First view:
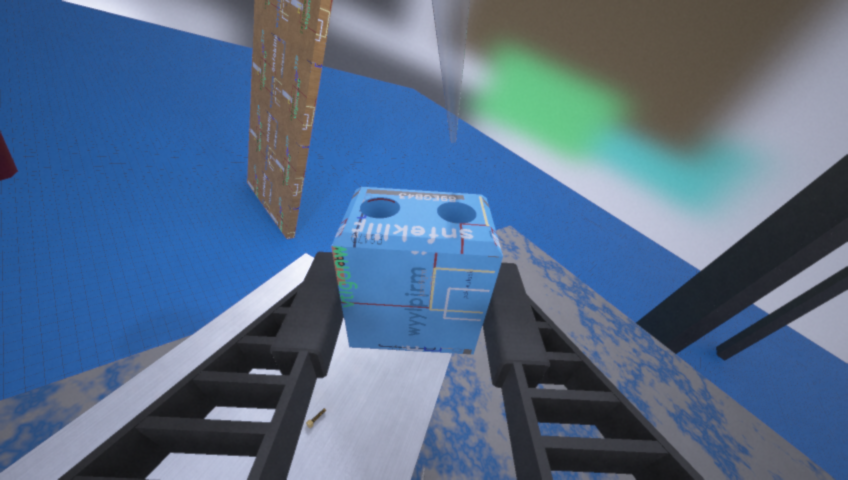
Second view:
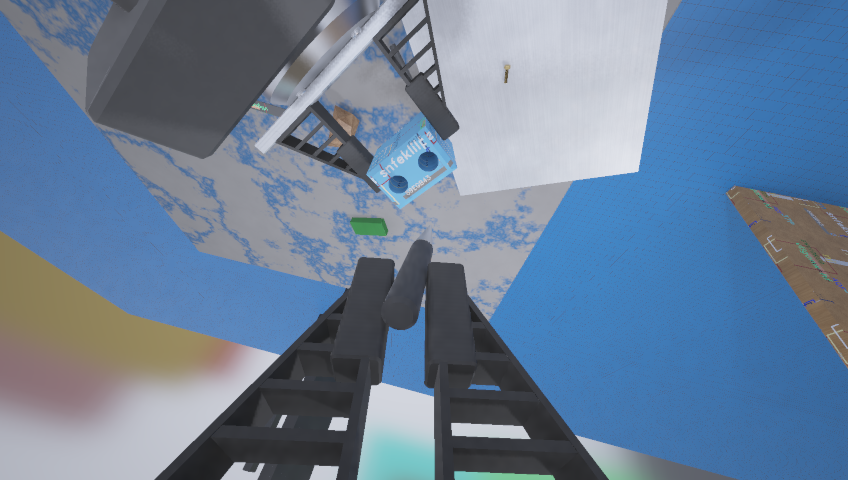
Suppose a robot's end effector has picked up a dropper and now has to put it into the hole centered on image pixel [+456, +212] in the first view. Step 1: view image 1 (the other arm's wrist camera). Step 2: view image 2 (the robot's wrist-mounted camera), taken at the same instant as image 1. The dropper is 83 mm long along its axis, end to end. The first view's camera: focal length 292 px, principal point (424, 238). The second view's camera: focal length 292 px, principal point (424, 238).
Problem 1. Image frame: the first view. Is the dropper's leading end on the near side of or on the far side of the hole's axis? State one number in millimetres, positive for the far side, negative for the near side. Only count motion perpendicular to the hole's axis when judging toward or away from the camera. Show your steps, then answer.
The first view: tip at (453, 141), hole at (456, 212)
The second view: tip at (430, 226), hole at (398, 184)
Let g be the gap along the axis, d the offset away from the first view's camera, and s the offset to the right in the first view
s ≈ -3.3 mm
In the first view it looks 19.5 mm out along the axis: 0.85 g + 0.53 d + 0.01 s = 19.5
In the second view it looks 18.8 mm across the axis (right is positive): 0.71 d - 0.71 s = 18.8
Solving: g = 8.5 mm, d = 23.2 mm
Answer: 23.2

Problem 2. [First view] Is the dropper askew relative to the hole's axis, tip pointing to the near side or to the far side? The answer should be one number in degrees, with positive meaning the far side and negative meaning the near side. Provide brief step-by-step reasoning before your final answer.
If it were straight, the dropper would be seen about 71° from end-on
It's seen about 51° from end-on
Its tail end leans 71 - 51 = 20° to the near side, so its tip points to the far side
Answer: 20

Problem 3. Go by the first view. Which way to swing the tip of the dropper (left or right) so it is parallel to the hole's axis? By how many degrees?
left, 6 degrees
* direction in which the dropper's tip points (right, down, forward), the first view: [0.10, 0.55, 0.83]
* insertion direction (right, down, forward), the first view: [-0.06, 0.79, 0.61]
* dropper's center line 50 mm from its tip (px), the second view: (417, 261)
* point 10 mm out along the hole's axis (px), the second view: (396, 194)
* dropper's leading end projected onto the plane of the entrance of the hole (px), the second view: (429, 217)
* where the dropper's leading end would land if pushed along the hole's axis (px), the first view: (449, 169)

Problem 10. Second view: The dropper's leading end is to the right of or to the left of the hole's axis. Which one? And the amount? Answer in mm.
right, 16.7 mm

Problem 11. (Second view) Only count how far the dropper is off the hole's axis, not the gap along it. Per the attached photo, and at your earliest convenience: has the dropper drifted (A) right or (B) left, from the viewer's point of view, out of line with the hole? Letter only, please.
A
